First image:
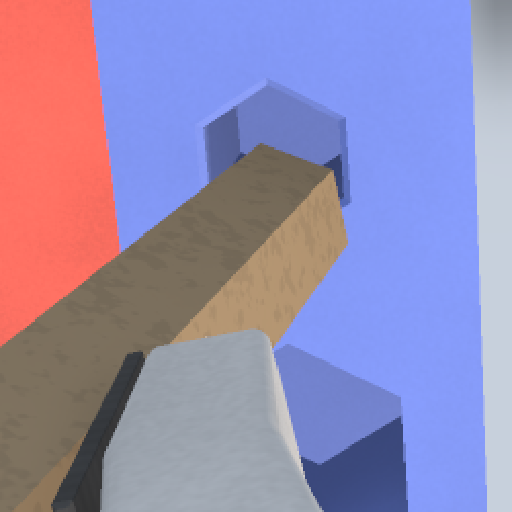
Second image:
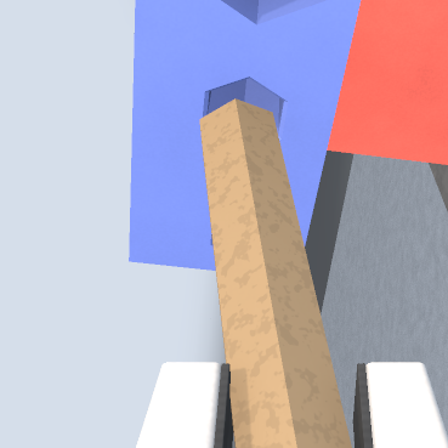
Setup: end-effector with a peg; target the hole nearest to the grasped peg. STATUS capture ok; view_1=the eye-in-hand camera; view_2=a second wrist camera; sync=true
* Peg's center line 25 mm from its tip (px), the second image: (250, 206)
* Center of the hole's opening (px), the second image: (244, 116)
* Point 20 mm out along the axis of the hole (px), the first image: (258, 199)
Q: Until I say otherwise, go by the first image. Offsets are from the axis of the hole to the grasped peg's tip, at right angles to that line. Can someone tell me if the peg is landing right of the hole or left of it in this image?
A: It's landing right of it.
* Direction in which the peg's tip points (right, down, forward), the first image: [0.17, -0.30, 0.94]
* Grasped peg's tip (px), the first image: (277, 216)
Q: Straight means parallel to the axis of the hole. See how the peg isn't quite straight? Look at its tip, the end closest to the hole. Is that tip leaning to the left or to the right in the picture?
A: Right
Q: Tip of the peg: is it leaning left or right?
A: Right.
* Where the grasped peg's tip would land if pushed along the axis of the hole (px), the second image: (240, 101)
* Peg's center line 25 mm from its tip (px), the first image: (219, 276)
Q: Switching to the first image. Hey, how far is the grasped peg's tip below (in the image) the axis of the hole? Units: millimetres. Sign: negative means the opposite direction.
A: 4.1
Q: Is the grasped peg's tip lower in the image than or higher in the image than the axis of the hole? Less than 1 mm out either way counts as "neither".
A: Lower
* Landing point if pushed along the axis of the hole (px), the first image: (285, 193)
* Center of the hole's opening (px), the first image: (273, 164)
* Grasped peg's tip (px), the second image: (237, 132)
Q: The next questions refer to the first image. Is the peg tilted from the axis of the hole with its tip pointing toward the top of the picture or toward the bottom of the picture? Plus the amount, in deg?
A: 1° up
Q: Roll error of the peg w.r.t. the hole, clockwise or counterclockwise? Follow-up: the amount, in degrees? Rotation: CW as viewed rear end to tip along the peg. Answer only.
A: 9° counterclockwise
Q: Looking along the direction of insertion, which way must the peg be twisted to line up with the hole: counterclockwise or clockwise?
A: clockwise
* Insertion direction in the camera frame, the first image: [0.00, -0.29, 0.96]
